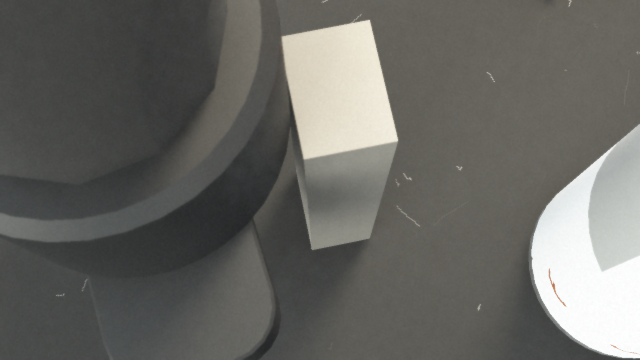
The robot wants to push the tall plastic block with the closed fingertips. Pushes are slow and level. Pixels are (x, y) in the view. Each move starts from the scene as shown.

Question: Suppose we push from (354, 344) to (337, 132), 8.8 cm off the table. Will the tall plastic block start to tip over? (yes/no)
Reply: yes

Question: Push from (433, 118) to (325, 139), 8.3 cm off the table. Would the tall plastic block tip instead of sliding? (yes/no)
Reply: yes
